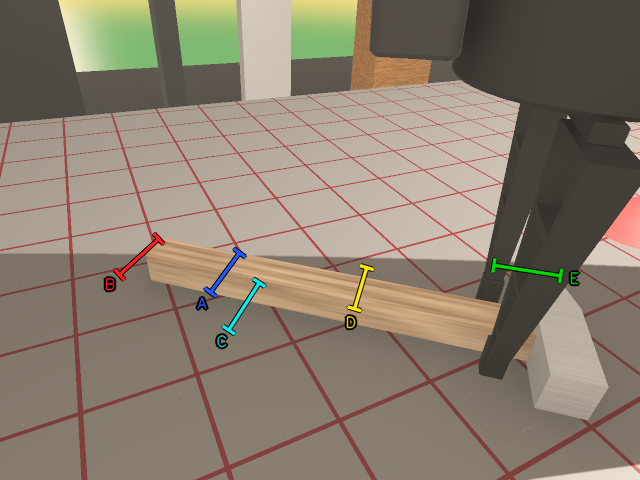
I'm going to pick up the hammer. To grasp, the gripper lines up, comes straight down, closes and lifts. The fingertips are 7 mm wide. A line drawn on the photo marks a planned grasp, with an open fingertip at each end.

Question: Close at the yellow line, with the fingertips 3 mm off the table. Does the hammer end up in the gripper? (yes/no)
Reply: no
